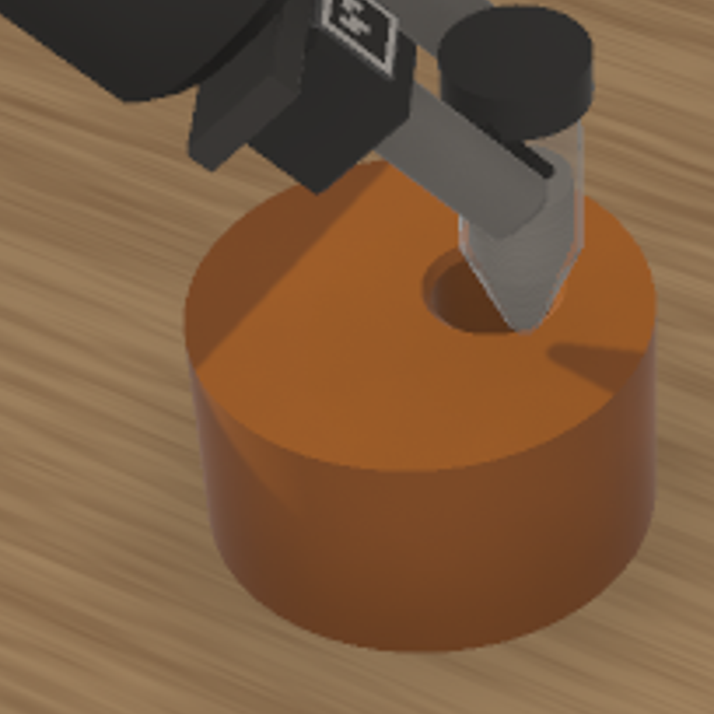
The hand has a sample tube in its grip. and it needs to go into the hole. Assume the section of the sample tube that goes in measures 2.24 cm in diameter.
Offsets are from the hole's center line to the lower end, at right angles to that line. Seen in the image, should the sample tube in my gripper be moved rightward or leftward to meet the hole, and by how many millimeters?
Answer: Leftward, 5.4 mm
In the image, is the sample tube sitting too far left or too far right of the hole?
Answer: Right
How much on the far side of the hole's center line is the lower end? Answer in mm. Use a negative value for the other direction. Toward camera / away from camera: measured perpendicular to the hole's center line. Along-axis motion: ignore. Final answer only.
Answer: -16.1
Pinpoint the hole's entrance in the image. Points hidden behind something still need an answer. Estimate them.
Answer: [493, 286]
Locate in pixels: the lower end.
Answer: [524, 323]
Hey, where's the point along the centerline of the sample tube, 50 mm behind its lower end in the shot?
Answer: [517, 107]
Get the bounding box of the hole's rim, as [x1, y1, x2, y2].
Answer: [431, 245, 555, 327]
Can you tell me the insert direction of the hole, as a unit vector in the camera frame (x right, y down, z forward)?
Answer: [0.05, 0.66, 0.75]
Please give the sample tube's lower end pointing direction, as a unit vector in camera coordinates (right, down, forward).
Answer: [0.05, 0.66, 0.75]
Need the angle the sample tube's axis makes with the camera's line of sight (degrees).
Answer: 49°
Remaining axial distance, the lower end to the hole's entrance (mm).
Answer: 4.4 mm
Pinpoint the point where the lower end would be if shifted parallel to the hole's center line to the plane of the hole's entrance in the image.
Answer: [525, 341]
